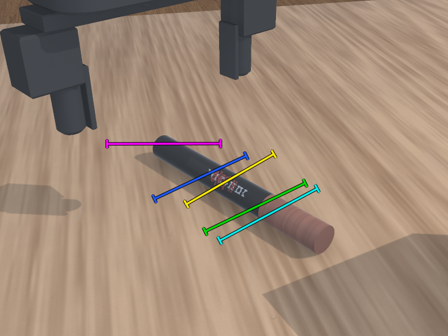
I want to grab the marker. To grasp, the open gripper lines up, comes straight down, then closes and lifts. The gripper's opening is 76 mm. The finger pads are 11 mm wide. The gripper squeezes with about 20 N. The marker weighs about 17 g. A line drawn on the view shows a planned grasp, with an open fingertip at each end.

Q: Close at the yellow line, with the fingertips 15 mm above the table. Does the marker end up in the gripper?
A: No.
